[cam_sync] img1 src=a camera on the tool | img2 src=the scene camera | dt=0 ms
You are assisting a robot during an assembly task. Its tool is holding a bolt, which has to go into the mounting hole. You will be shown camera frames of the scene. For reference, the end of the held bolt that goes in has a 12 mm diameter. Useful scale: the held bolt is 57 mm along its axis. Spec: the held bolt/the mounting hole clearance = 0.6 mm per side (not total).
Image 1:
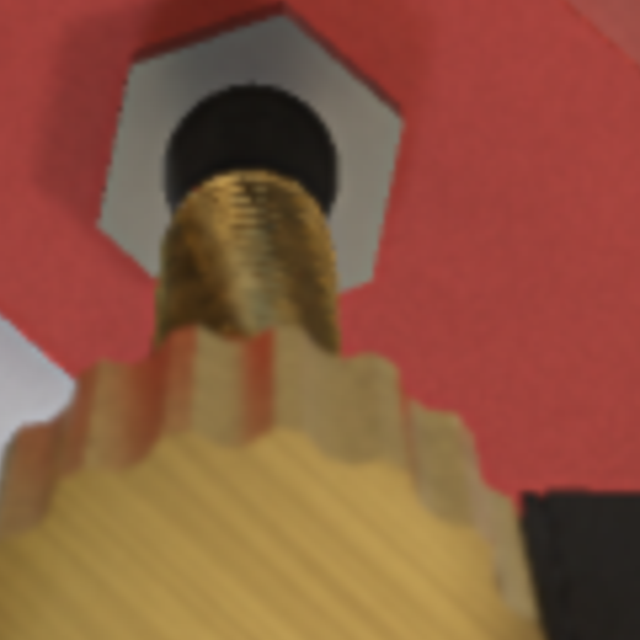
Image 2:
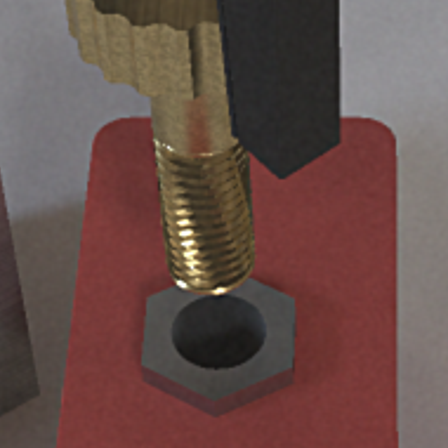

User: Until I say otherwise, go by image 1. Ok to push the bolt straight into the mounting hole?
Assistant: Yes. It's lined up and straight, so push it straight in.
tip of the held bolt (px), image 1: (248, 255)
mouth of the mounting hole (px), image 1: (250, 173)
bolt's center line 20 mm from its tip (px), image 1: (245, 387)
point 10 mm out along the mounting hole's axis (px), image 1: (250, 225)
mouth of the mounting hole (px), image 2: (218, 331)
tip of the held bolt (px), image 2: (211, 263)
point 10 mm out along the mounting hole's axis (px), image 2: (214, 284)
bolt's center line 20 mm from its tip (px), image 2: (202, 160)
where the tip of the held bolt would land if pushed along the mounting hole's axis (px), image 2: (216, 332)
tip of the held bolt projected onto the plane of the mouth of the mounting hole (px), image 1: (249, 177)
